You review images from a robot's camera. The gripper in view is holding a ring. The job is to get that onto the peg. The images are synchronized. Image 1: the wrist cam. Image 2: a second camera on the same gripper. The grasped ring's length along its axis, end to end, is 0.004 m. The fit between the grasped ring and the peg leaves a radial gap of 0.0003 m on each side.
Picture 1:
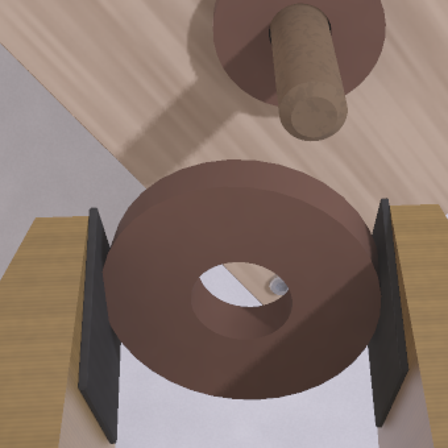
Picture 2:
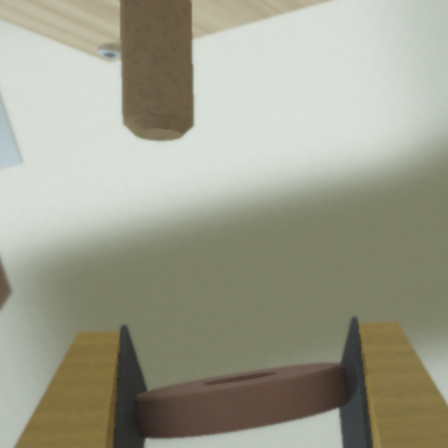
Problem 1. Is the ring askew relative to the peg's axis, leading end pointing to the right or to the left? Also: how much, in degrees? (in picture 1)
7 degrees right
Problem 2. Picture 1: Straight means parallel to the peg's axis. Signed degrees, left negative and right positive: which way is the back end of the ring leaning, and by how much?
-7°
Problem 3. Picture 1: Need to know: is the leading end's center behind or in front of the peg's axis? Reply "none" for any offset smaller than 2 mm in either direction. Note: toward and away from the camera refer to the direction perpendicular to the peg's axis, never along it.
none
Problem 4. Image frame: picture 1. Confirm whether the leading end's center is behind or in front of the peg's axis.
in front
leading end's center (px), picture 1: (246, 270)
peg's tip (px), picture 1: (314, 117)
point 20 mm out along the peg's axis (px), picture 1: (331, 220)
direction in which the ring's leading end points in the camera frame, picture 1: [0.01, -0.54, 0.84]
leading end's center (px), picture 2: (240, 378)
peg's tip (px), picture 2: (159, 135)
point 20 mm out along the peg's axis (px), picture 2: (163, 313)
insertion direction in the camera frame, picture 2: [-0.03, -1.00, 0.05]
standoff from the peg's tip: 28 mm
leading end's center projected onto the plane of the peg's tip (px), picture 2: (233, 136)
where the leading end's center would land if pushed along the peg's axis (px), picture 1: (241, 115)
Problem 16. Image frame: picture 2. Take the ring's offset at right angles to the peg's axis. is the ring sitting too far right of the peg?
yes
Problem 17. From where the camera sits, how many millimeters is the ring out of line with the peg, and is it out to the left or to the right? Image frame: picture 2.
8 mm, to the right
